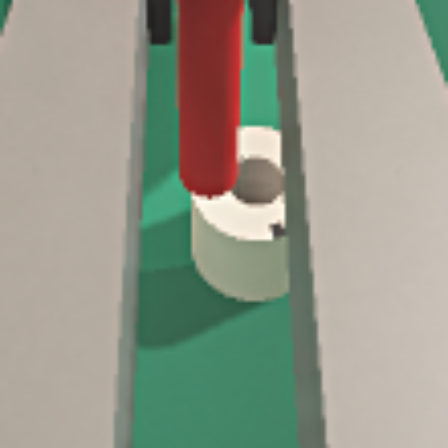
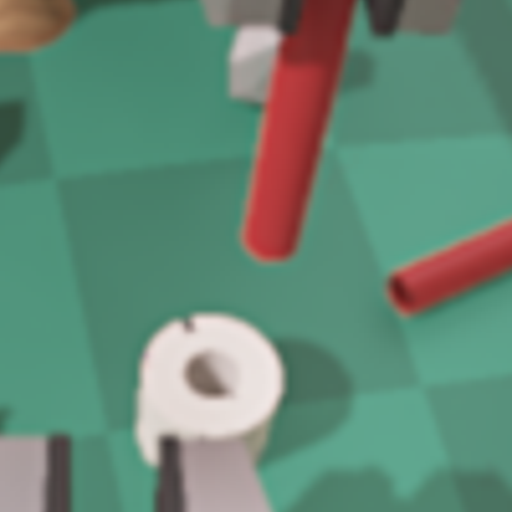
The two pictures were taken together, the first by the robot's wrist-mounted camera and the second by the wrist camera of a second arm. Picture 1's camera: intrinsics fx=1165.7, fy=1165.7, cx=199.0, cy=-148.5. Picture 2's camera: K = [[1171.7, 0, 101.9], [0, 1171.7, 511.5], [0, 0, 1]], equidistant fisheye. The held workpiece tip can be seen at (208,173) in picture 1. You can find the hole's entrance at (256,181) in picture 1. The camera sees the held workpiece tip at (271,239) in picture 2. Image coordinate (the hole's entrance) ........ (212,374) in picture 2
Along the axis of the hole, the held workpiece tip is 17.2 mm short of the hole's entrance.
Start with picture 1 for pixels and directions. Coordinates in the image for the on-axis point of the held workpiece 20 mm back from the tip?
(209,73)
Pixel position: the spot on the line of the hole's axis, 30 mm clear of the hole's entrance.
(263,46)
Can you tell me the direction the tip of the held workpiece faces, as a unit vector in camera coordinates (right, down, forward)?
[0.00, 0.76, 0.65]
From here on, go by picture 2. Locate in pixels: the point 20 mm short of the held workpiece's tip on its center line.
(293,137)
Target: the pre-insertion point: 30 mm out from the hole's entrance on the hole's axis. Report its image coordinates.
(234,241)
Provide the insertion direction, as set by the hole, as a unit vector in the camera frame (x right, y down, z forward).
[-0.01, 0.41, 0.91]
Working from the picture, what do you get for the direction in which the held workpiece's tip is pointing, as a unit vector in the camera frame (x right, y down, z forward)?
[-0.01, 0.41, 0.91]
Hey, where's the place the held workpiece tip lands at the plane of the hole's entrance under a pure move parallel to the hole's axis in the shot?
(255,312)
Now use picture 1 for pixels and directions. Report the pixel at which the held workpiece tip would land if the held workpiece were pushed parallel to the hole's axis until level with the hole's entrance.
(207,245)
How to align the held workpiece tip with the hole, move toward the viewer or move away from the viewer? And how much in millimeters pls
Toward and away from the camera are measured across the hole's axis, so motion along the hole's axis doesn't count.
away, 10.6 mm
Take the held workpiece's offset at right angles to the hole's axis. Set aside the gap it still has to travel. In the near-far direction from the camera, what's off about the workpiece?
It's too near the camera.
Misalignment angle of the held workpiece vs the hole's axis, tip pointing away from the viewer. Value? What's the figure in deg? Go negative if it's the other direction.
0
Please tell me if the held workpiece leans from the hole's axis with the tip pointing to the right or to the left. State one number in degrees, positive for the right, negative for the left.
0
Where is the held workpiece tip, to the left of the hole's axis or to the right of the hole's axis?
left
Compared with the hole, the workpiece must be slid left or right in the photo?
Right
